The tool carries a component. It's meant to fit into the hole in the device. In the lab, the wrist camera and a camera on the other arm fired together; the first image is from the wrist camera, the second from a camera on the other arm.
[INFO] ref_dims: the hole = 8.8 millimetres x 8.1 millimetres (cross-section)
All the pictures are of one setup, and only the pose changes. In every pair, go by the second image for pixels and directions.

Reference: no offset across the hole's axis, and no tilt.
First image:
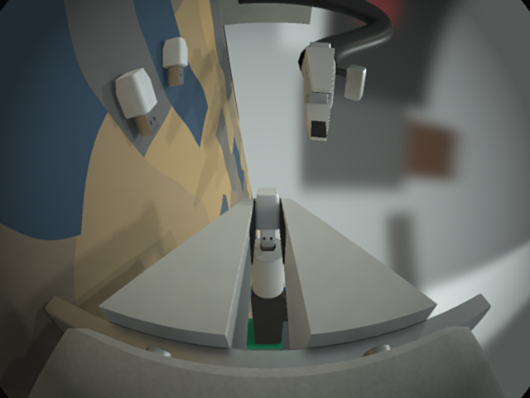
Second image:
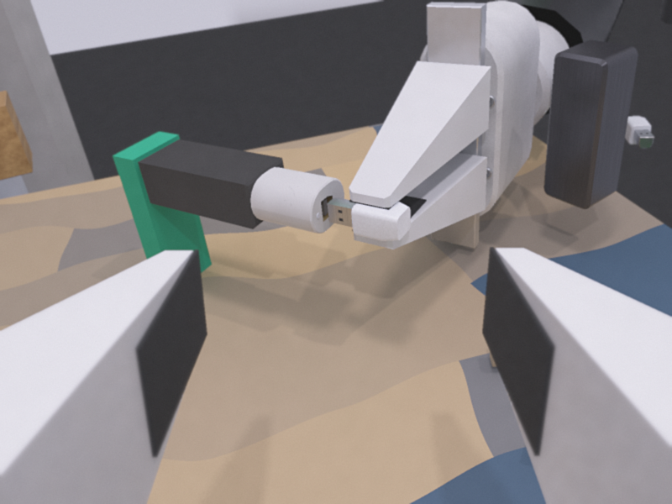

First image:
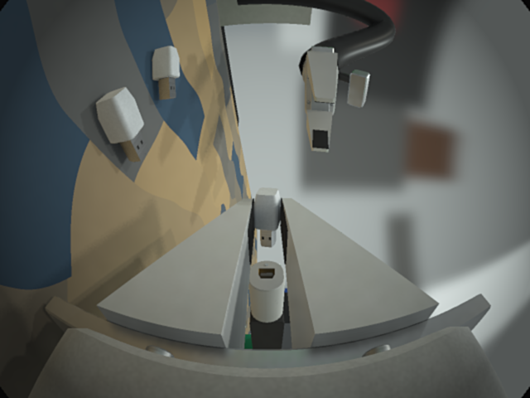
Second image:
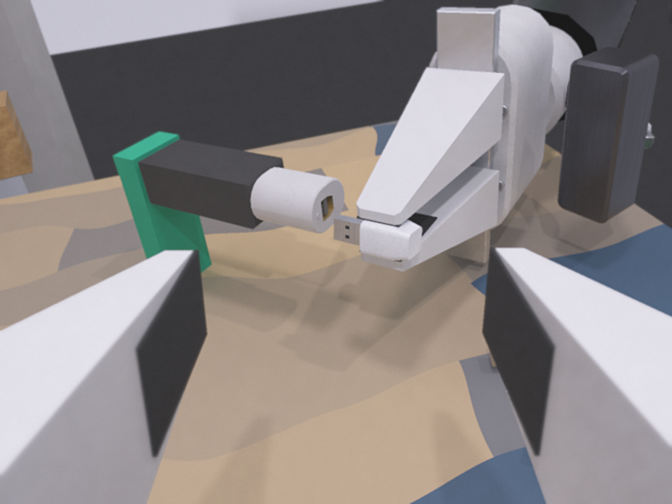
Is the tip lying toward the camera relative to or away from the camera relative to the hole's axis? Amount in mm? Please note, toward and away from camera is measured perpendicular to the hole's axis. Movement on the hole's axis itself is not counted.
toward, 9.4 mm
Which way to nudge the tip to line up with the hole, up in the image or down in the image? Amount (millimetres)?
up, 5.8 mm
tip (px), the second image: [338, 225]

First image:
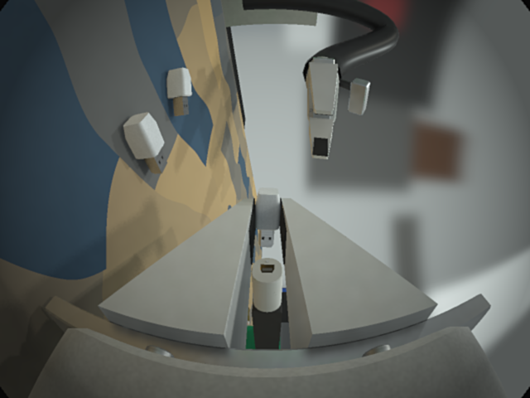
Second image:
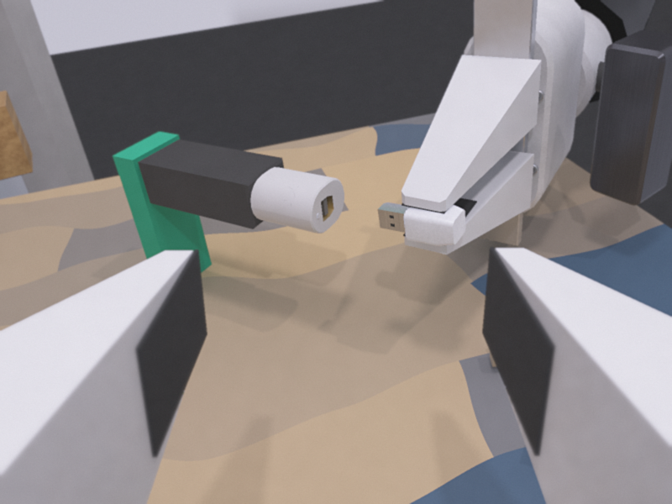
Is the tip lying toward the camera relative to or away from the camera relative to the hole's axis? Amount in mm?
away, 3.6 mm
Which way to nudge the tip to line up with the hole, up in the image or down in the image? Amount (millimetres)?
down, 2.0 mm
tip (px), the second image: [383, 213]

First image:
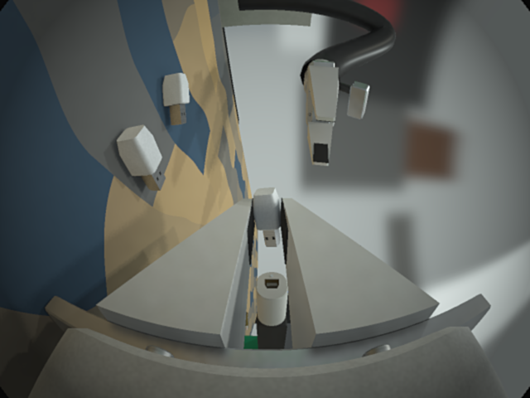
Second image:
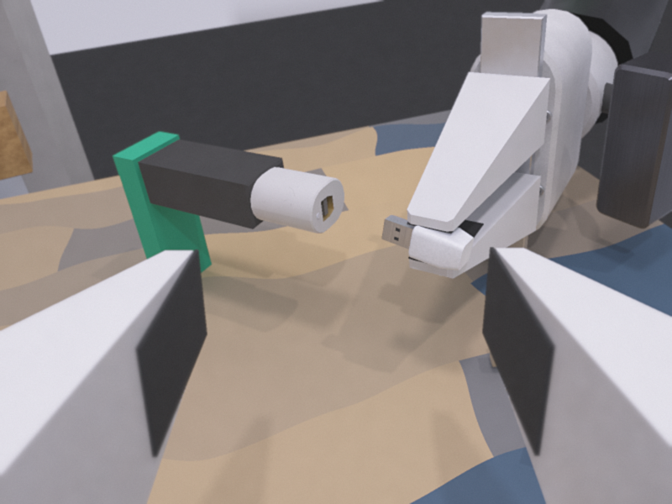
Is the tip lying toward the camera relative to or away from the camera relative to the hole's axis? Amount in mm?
toward, 3.0 mm
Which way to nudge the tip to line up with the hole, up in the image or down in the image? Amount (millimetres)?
up, 1.9 mm
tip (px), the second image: [387, 225]
